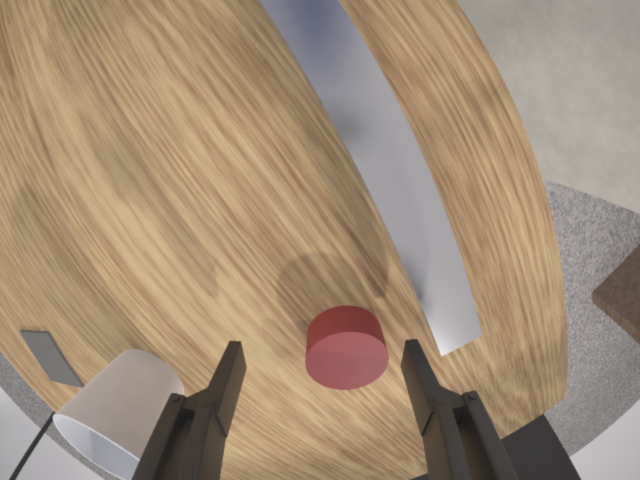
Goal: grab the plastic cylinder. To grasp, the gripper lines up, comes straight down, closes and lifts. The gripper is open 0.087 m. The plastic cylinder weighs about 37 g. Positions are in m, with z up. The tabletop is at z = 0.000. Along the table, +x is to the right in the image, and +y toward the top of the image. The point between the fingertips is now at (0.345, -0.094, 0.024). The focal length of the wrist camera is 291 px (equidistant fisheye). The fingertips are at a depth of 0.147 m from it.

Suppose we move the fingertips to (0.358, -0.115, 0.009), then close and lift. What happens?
It's held firmly, and lifts cleanly.

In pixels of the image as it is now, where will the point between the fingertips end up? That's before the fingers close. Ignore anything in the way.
(343, 363)

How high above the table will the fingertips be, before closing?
0.009 m
